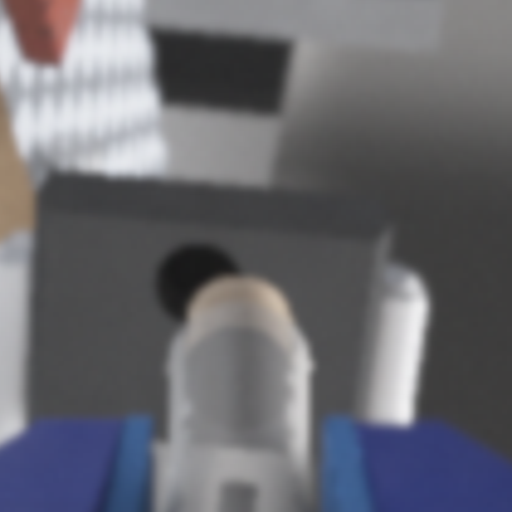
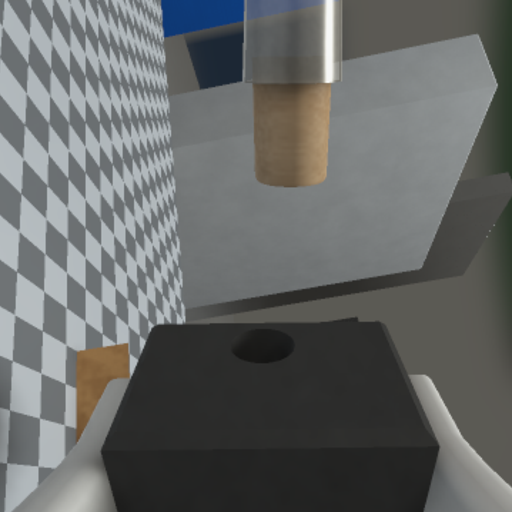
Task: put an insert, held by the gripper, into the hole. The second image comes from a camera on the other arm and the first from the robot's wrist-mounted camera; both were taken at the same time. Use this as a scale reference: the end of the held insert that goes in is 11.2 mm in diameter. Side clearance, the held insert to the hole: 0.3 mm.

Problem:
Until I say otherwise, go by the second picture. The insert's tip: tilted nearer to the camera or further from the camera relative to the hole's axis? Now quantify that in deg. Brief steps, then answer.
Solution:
If it were straight, the insert would be seen about 78° from end-on
It's seen about 78° from end-on
Its rear end leans 78 - 78 = 0°
=> 0 degrees
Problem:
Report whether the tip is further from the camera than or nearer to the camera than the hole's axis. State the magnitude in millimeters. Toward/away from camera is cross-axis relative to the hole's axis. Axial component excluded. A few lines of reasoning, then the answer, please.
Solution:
The second picture: tip at (290, 179), hole at (262, 344)
The first picture: tip at (238, 323), hole at (198, 285)
Let g be the gap along the axis, d the offset away from the second picture's camera, and s the offset to the right in the second picture
s ≈ 4.8 mm
In the second picture it looks 26.0 mm out along the axis: 0.85 g + 0.53 d - 0.02 s = 26.0
In the first picture it looks 3.8 mm out along the axis: 0.3 g - 0.95 d + 0.01 s = 3.8
Solving: g = 27.7 mm, d = 4.8 mm
=> further, 4.8 mm
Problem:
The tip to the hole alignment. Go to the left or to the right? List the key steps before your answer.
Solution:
Tip at (290, 179), hole at (262, 344)
Gap along the axis ≈ 27.7 mm
Pushed straight in, it lands at (288, 331)
Its miss has a component of 26.1 px to the right
Scale that way ≈ 5.41 px/mm
Offset = 26.1 / 5.41 = 4.8 mm
=> left
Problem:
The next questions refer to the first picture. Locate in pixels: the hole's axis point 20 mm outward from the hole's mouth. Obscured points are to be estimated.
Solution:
(193, 336)
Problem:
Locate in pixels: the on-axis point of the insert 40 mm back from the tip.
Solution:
(238, 486)
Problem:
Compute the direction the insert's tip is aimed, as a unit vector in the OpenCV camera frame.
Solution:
[0.00, -0.36, 0.93]
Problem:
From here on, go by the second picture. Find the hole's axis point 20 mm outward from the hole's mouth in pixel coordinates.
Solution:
(260, 237)
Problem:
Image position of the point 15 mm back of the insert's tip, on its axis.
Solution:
(292, 68)
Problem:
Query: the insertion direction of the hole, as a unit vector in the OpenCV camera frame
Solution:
[0.01, 0.85, 0.53]
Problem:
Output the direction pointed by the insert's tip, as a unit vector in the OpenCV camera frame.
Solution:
[0.01, 0.85, 0.53]
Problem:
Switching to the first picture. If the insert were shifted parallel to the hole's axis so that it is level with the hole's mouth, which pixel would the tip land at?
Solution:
(238, 253)
